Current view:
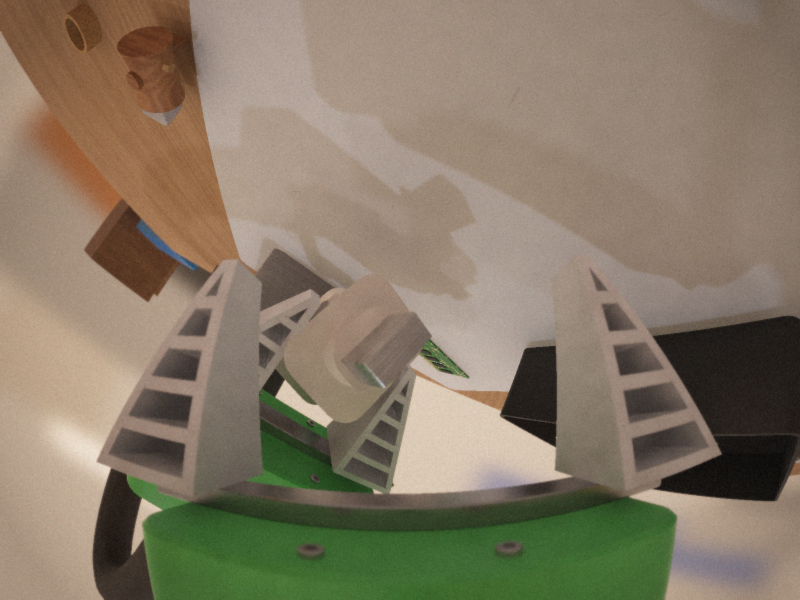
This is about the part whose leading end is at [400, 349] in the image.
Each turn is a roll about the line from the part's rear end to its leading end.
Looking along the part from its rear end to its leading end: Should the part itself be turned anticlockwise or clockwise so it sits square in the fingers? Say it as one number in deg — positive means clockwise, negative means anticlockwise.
15
